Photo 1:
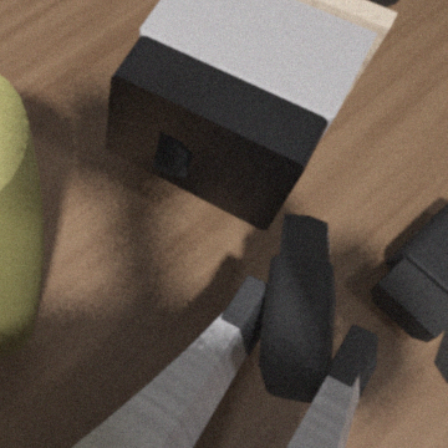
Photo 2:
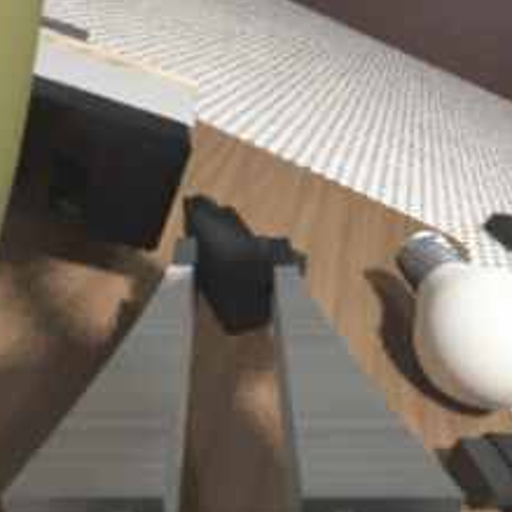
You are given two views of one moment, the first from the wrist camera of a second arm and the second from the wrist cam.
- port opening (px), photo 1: [172, 157]
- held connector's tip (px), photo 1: [308, 234]
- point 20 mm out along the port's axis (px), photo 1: [141, 208]
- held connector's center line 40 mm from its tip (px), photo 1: [295, 374]
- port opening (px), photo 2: [67, 188]
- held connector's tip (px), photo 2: [199, 222]
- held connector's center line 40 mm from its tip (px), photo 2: [244, 292]
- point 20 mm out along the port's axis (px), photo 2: [57, 219]
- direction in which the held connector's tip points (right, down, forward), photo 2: [-0.37, -0.56, 0.74]
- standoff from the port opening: 4.2 mm
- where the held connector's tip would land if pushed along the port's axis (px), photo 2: [198, 215]
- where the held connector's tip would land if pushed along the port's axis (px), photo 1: [313, 222]
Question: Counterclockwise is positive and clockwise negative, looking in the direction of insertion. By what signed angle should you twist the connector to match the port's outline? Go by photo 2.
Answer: -21°
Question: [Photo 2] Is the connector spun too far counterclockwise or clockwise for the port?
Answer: Counterclockwise
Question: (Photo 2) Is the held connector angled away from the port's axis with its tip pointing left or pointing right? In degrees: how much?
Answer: left, 17 degrees
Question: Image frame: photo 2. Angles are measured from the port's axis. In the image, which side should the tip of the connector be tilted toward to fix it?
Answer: Right
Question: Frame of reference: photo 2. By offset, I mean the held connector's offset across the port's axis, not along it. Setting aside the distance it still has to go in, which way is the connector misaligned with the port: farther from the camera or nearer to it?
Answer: Farther
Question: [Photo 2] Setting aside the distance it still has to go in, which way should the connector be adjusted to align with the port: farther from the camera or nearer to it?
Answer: Nearer
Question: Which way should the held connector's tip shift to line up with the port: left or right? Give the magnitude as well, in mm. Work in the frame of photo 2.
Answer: left, 43.8 mm
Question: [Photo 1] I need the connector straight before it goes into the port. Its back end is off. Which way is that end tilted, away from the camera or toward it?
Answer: Toward the camera.
